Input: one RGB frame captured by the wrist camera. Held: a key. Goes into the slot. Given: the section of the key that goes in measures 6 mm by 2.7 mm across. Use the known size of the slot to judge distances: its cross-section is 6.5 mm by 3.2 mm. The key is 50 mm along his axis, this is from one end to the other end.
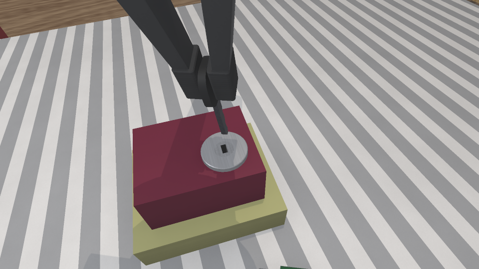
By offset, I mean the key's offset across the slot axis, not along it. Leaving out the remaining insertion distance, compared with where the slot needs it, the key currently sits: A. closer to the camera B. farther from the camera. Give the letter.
B
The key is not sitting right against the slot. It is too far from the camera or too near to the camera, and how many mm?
Too far from the camera, by 3.6 mm.
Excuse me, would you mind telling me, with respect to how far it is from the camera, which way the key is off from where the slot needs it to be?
Too far from the camera
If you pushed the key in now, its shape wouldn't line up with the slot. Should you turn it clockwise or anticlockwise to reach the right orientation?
Turn it anticlockwise.
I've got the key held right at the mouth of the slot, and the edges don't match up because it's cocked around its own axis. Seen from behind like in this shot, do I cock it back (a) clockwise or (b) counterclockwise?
b
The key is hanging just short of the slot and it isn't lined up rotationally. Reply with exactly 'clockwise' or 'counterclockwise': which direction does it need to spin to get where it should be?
counterclockwise
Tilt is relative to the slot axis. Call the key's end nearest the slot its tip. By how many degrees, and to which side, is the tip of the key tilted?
6° to the right
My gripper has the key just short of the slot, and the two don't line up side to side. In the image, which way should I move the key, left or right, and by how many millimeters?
Left, 2.0 mm
